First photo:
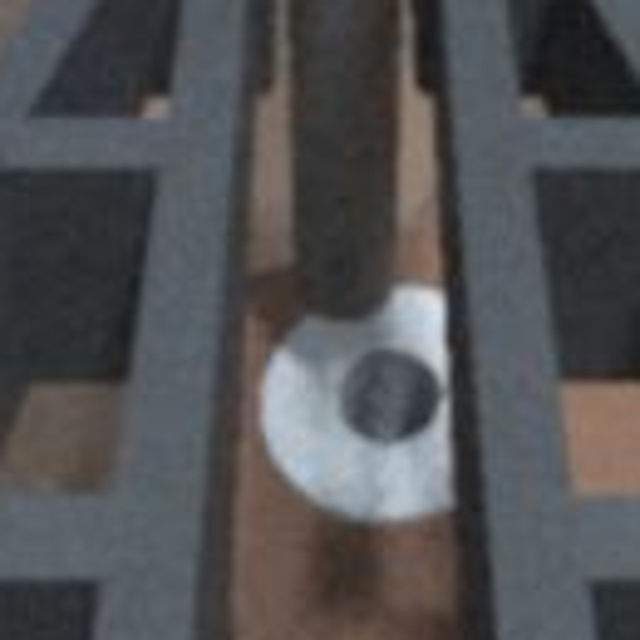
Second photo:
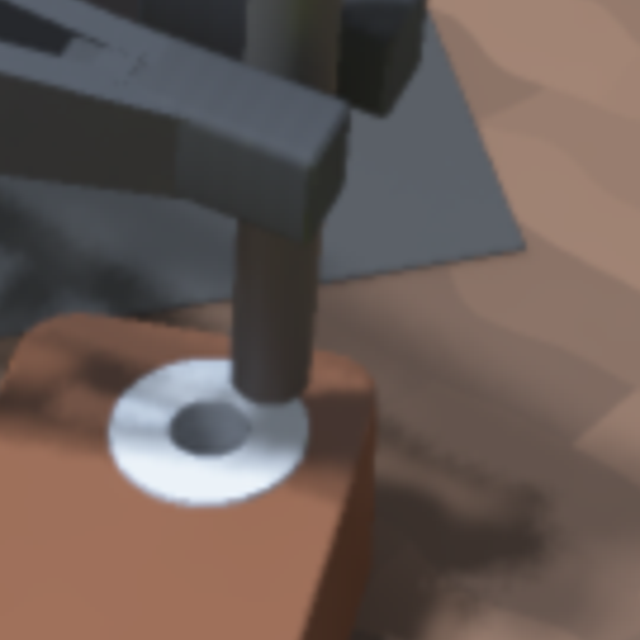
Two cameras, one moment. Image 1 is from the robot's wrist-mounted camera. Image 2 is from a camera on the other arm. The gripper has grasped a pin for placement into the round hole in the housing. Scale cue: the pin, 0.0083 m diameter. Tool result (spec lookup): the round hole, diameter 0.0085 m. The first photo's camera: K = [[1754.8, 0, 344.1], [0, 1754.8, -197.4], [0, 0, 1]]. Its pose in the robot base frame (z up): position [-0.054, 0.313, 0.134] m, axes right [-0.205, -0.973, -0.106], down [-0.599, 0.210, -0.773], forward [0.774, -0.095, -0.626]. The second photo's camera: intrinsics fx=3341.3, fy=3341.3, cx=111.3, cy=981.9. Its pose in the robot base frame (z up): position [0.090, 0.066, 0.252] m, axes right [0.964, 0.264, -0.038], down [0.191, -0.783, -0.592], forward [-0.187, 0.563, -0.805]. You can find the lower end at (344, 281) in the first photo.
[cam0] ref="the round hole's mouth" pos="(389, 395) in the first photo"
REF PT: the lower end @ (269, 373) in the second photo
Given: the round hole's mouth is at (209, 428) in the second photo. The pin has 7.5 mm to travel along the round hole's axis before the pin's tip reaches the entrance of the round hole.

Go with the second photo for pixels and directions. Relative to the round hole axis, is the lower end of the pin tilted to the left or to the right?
left
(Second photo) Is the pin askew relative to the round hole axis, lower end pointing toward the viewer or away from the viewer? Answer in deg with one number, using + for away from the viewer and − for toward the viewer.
8
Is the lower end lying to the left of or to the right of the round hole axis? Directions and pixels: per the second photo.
right
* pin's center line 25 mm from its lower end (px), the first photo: (344, 41)
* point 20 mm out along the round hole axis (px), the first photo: (364, 239)
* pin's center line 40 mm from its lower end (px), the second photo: (289, 91)
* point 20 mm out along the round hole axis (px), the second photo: (206, 280)
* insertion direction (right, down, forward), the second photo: [0.04, 0.59, 0.80]
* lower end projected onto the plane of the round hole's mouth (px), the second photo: (269, 427)
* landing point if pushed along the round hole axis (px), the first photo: (354, 336)
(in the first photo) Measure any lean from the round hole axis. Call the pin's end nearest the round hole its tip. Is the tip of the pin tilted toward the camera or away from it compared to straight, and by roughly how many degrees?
Toward the camera, 5°
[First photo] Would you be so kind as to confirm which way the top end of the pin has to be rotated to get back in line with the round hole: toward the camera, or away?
Toward
